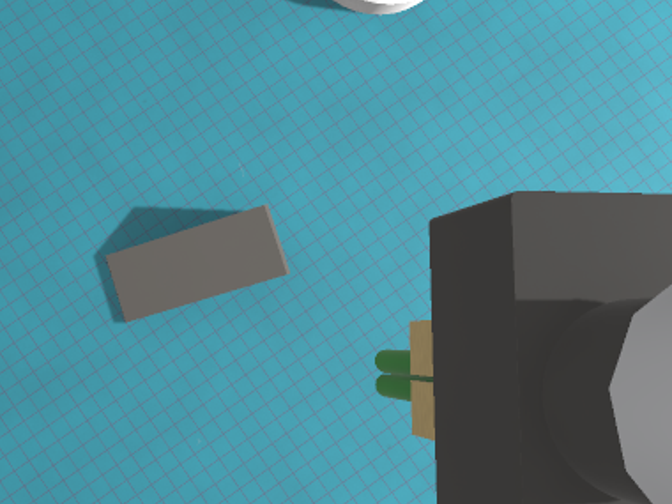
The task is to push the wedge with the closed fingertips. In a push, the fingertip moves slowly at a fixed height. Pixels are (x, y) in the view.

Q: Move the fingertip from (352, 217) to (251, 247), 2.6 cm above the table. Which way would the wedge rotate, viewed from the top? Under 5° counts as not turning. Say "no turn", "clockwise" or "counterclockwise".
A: no turn
